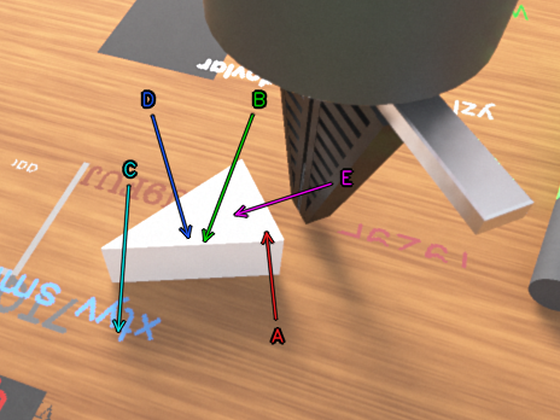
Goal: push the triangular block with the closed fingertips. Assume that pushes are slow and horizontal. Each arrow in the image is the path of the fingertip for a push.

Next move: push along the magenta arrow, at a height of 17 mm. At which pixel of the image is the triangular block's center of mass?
(211, 232)

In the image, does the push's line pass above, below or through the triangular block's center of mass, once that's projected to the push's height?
Through it

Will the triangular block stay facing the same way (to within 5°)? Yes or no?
Yes
